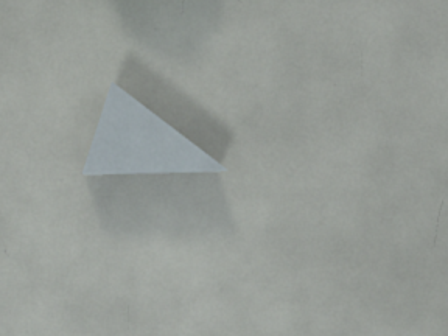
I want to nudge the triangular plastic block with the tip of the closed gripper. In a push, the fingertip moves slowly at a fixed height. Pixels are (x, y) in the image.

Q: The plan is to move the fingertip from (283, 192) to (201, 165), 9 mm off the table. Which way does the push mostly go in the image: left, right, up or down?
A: left

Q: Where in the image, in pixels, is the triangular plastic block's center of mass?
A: (139, 144)

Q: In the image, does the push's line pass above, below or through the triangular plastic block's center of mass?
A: Through it

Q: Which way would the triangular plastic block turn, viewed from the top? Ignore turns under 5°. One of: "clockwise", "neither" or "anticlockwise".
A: neither
